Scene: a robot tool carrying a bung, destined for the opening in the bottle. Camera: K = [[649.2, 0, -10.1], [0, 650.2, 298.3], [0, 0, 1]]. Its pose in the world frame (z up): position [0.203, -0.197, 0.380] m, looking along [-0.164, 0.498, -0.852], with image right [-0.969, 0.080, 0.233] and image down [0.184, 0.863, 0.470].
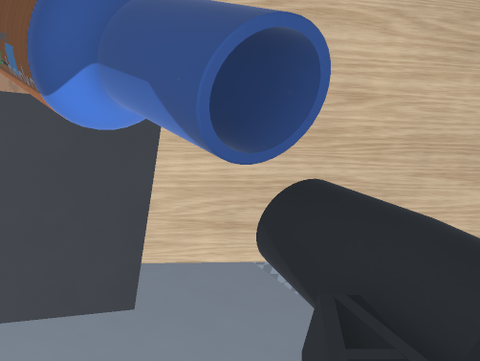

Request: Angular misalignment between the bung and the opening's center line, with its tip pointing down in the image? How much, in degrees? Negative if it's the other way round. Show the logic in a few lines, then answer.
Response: Tip at (299,223)
30 mm back along its center line: (428,305)
If it were straight, that would be at (433,302)
The difference has a component of 4.8 px down in the image
At about 7.41 px/mm, that's 4.8 / 7.41 = 0.6 mm
Its back end leans asin(0.6 / 30) = 1° that way, so its tip points up in the image
Answer: -1

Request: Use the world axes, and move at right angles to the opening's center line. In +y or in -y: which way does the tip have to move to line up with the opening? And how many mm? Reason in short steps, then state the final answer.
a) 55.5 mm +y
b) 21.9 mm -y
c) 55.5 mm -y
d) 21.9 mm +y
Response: Move down in the image ≈ -17.5 mm, along [0.48, 0.88, 0.00]
Move away from the camera ≈ -13.5 mm, along [-0.88, 0.48, 0.00]
y: -17.5 × 0.88 + -13.5 × 0.48 = -21.9 mm
Answer: b

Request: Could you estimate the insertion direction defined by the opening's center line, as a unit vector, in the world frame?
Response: [0.00, 0.00, -1.00]

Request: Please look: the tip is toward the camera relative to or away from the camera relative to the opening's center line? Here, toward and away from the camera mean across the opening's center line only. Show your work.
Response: Tip at (299,223), opening at (265,92)
Gap along the axis ≈ 10.0 mm
Pushed straight in, it lands at (266,204)
Its miss has a component of 57.9 px away from the camera
Scale that way ≈ 4.3 px/mm
Offset = 57.9 / 4.3 = 13.5 mm
Answer: Away

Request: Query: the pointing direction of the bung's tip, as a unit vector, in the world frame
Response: [-0.02, -0.01, -1.00]

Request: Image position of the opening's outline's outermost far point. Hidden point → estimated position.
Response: (308,114)

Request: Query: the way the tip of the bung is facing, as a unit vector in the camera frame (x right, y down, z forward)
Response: [-0.21, -0.48, 0.85]

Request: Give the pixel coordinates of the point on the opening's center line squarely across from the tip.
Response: (301,104)
